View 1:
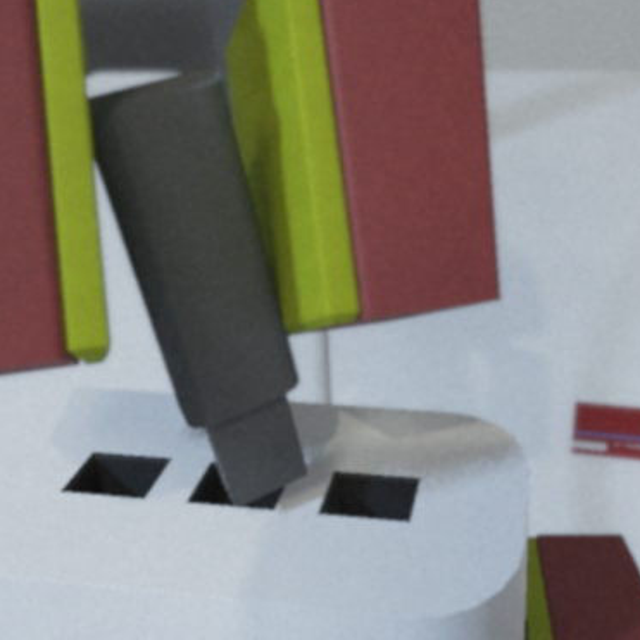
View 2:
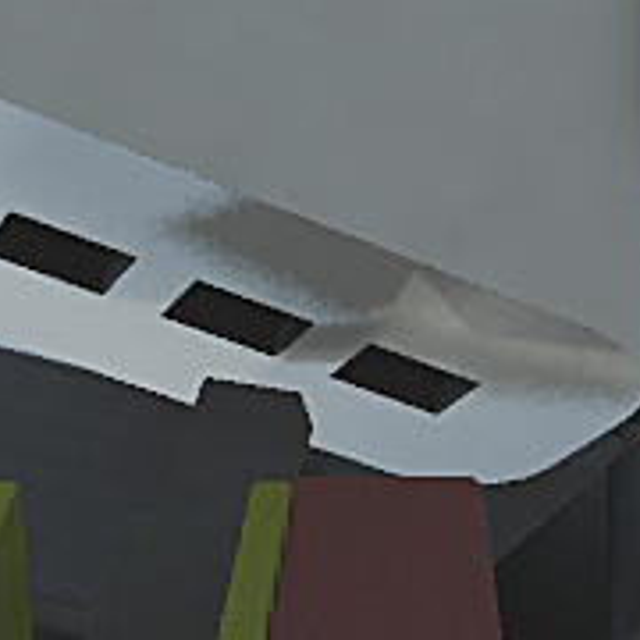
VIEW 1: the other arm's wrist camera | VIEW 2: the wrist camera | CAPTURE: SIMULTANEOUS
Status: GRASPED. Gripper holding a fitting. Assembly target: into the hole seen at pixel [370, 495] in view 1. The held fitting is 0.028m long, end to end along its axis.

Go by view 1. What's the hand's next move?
Swing the fitting's tail end 8° to the right, pivoting on its tip. Turn it 37° clockwise, as seen from its tail end. Move the fitting 7.2 mm to the right. Then slide it straight in.
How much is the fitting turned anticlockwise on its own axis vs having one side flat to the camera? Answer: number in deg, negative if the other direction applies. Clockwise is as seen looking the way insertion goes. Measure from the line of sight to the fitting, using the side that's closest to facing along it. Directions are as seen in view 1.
8
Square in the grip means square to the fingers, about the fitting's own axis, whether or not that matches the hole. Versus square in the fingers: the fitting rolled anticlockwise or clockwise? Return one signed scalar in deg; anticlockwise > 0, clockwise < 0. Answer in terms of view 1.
6
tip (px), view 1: (265, 478)
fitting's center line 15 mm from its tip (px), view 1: (209, 292)
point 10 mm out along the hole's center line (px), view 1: (363, 377)
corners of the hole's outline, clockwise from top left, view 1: (337, 473), (416, 480), (406, 519), (322, 511)
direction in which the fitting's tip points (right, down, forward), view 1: [0.14, 0.90, 0.42]
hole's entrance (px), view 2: (404, 380)
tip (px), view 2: (260, 400)
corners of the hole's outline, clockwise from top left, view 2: (336, 376), (372, 346), (473, 384), (435, 411)
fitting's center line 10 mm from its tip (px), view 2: (192, 598)
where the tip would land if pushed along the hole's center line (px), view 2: (269, 353)
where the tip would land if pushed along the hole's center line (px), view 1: (269, 507)
